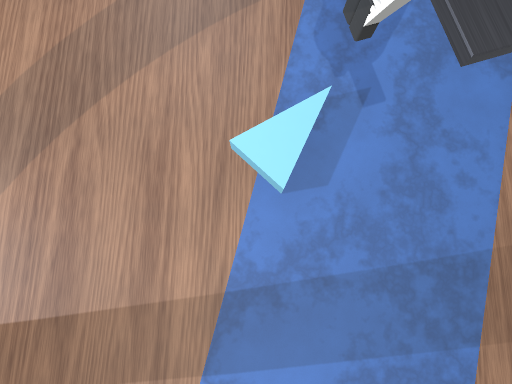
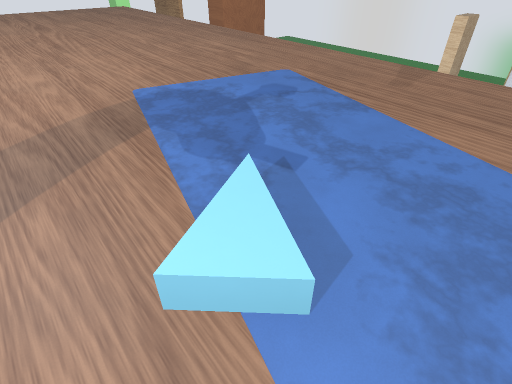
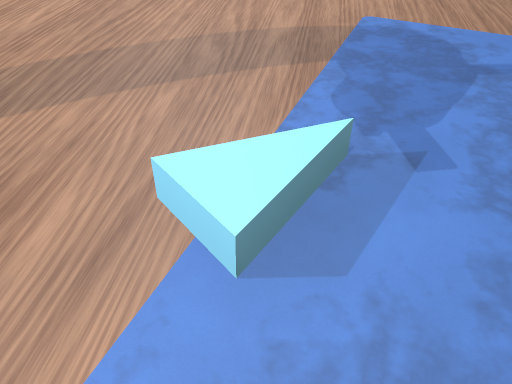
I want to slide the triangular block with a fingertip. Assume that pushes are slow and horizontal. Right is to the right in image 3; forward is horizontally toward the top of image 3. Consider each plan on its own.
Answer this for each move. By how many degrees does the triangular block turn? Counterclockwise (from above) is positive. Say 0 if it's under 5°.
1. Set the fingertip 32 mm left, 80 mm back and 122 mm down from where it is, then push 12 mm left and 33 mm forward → -24
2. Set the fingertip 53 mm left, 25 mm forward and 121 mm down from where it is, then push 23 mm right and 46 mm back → -17
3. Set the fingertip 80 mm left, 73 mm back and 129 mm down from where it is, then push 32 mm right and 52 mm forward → -26
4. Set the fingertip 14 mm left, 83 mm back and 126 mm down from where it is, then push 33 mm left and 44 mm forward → -30
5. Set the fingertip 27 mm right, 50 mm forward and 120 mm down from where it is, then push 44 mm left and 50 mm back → -24
